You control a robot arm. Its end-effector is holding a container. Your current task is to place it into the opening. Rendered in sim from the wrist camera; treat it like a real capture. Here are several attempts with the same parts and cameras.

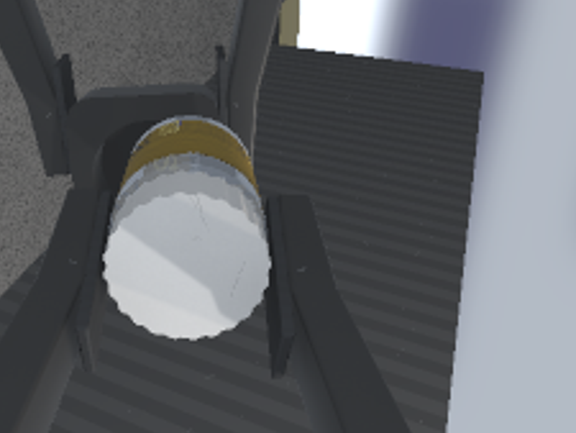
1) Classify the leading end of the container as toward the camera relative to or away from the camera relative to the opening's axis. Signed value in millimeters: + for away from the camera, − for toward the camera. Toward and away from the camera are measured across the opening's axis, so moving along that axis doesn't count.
-7.0
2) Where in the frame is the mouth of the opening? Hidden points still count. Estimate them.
(150, 178)

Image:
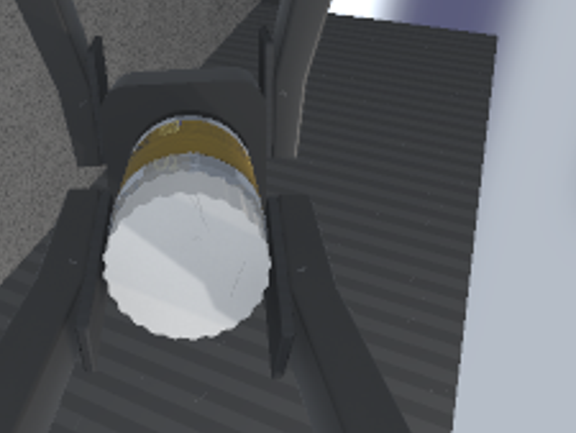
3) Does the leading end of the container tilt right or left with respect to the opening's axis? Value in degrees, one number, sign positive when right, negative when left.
0.0
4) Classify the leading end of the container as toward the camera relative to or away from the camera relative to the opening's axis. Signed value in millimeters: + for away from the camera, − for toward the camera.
0.0
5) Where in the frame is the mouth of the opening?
(189, 170)

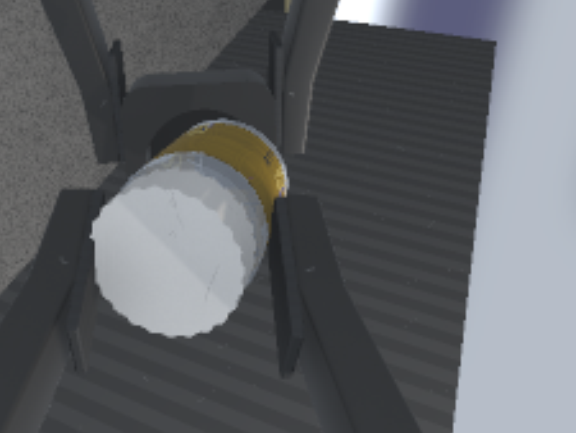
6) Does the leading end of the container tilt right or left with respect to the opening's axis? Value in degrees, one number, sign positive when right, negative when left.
+16.4
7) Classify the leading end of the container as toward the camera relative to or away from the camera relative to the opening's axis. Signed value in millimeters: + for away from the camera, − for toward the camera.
-0.9
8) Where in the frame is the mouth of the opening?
(204, 166)

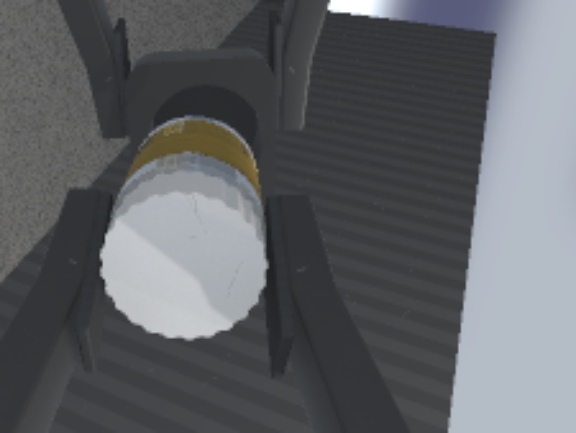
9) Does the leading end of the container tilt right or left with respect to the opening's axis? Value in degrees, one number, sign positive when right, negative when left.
+2.4
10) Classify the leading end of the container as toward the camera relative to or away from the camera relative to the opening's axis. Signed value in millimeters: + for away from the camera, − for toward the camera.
+3.3
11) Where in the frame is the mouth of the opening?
(205, 141)

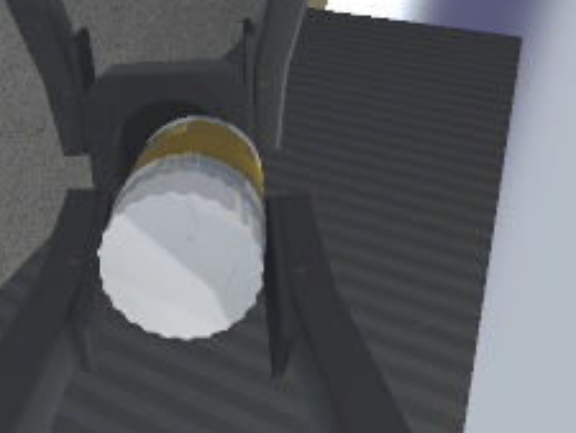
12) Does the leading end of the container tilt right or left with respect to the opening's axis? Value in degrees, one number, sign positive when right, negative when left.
+2.4
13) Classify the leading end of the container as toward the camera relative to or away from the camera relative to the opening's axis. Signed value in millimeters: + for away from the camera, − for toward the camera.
+0.8
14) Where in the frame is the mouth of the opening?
(171, 160)

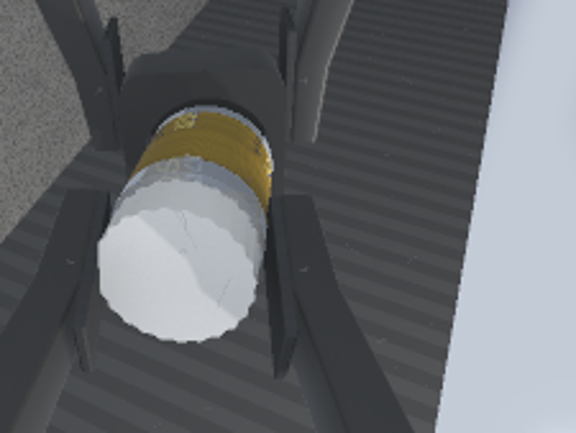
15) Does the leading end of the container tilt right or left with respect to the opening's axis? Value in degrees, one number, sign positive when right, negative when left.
+8.9
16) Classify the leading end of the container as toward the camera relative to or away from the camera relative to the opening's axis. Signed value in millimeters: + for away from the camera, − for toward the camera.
-0.1
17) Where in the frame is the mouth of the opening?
(208, 157)

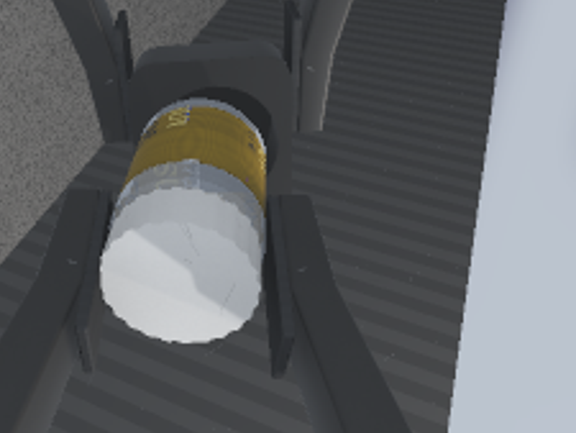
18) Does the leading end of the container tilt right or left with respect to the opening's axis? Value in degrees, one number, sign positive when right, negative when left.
+6.3
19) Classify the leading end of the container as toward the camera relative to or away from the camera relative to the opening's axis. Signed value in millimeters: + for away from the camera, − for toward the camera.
-1.2
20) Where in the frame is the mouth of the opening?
(216, 146)

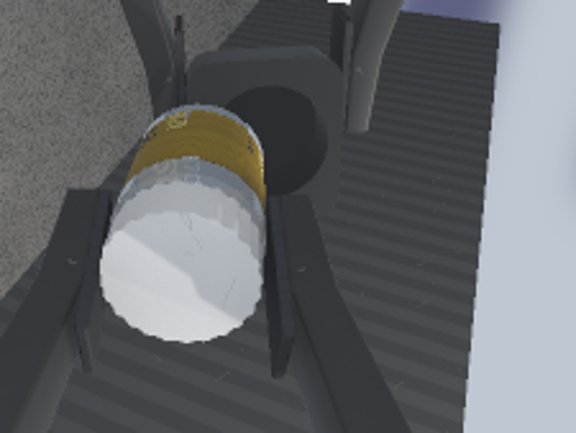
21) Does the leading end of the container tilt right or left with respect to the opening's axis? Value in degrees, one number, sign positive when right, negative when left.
+7.0
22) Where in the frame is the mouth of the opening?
(268, 144)
